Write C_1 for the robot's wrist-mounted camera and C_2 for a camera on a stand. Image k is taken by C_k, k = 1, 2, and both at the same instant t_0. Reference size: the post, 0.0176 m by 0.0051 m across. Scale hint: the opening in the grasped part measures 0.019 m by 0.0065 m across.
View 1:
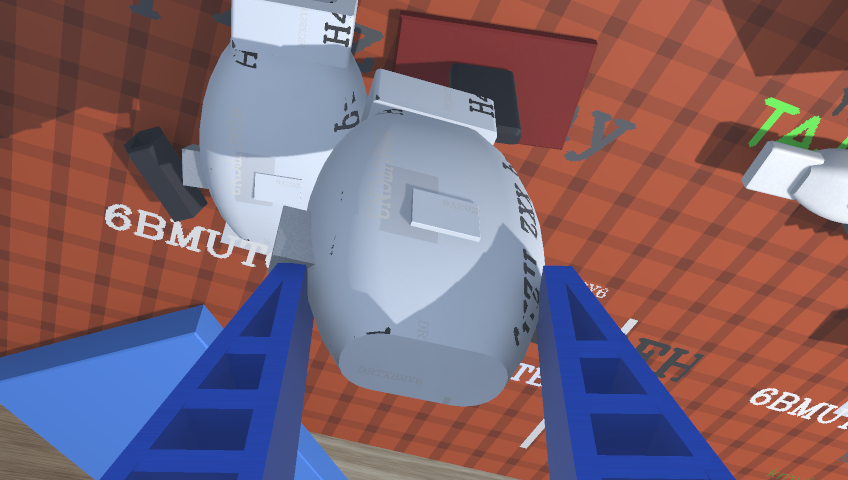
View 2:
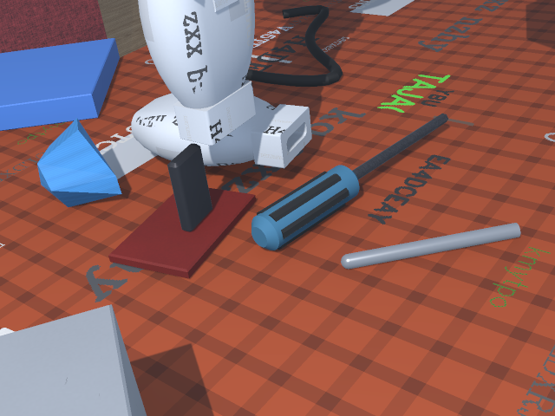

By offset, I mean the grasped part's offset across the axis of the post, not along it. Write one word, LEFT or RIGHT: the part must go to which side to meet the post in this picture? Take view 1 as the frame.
RIGHT

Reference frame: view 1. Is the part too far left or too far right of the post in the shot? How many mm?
Left, 14.2 mm

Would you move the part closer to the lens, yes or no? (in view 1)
No

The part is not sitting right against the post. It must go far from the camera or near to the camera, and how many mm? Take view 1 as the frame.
Far from the camera, by 10.0 mm.

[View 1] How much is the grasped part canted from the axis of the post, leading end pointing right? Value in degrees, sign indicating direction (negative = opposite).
-0.6

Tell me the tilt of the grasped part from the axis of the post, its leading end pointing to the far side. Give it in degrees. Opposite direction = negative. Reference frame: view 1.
0.6

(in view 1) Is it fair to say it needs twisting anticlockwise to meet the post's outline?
Yes

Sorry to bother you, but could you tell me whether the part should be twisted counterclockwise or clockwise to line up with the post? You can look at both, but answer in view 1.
Counterclockwise

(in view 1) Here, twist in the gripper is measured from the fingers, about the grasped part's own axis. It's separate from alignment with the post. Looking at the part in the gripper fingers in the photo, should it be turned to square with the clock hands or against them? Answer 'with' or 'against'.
against

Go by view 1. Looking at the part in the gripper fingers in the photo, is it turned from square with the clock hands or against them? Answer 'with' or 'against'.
with
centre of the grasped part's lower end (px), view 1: (426, 111)
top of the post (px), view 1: (486, 135)
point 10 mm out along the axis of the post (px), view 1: (488, 159)
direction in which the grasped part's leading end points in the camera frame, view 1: [0.01, -0.67, 0.74]
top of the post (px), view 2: (183, 152)
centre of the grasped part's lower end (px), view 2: (219, 126)
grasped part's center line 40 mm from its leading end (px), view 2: (201, 22)
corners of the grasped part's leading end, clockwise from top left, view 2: (179, 138), (225, 107), (257, 114), (212, 146)
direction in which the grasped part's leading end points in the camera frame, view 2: [0.11, 0.84, 0.54]
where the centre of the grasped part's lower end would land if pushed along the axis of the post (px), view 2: (220, 135)
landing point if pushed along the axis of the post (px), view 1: (426, 102)
